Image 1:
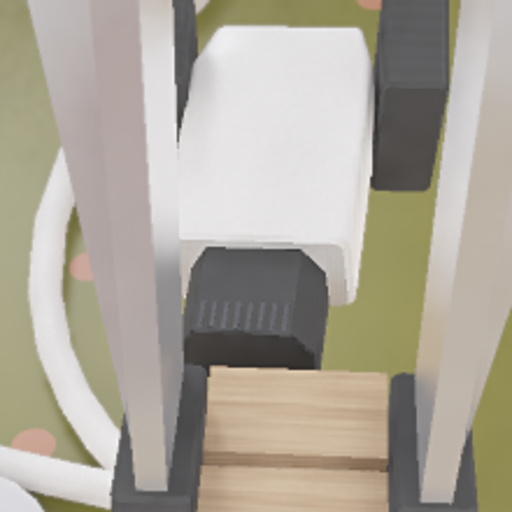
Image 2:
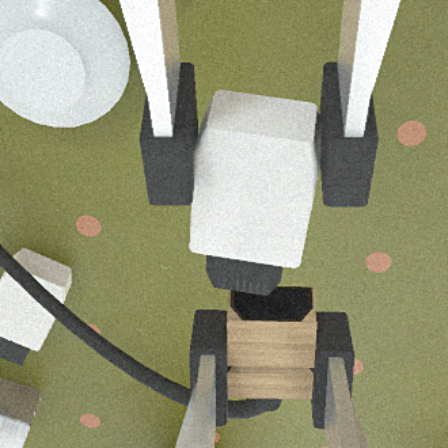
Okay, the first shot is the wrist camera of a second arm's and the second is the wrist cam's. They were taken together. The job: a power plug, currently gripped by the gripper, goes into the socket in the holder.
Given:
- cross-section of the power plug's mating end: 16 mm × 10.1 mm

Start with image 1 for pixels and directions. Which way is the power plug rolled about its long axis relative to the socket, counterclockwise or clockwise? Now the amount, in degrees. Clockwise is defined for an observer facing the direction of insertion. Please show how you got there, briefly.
Across its tip, its midline runs from (178, 354) to (315, 360)
Matched to the socket, that would run from (177, 350) to (315, 364)
So it's rolled about 6° clockwise
Answer: Clockwise, 6°

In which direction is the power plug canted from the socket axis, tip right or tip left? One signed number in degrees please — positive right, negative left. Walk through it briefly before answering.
Tip at (246, 357)
30 mm back along its center line: (279, 145)
If it were straight, that would be at (259, 189)
The difference has a component of 17.7 px right
At about 8.02 px/mm, that's 17.7 / 8.02 = 2.2 mm
Its back end leans asin(2.2 / 30) = 4° that way, so its tip points left
Answer: -4

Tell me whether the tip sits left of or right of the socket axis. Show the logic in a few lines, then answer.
Tip at (246, 357), socket at (297, 409)
Gap along the axis ≈ 7.8 mm
Pushed straight in, it lands at (242, 407)
Its miss has a component of 54.8 px left
Scale that way ≈ 8.98 px/mm
Offset = 54.8 / 8.98 = 6.1 mm
Answer: Left

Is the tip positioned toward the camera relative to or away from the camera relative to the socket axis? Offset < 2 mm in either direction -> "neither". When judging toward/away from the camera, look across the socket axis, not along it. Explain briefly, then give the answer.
Image 1: tip at (246, 357), socket at (297, 409)
Image 2: tip at (243, 273), socket at (271, 303)
Let g be the gap along the axis, d the offset away from image 1's camera, and s the offset to the right in image 1
s ≈ -6.1 mm
In image 1 it looks 5.7 mm out along the axis: 0.72 g - 0.69 d - 0.02 s = 5.7
In image 2 it looks 6.0 mm out along the axis: 0.78 g + 0.62 d + 0.04 s = 6.0
Solving: g = 7.9 mm, d = 0.1 mm
Answer: neither

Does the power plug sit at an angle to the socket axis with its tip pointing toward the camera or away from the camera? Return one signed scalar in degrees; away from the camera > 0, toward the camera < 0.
14

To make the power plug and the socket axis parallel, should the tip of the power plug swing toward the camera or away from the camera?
Toward
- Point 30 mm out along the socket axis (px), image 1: (305, 231)
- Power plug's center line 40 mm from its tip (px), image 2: (261, 129)
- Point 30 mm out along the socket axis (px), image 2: (274, 183)
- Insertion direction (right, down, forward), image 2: [0.02, 0.84, 0.53]
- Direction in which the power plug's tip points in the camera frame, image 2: [-0.05, 0.68, 0.73]
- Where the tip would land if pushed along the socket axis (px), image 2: (243, 302)
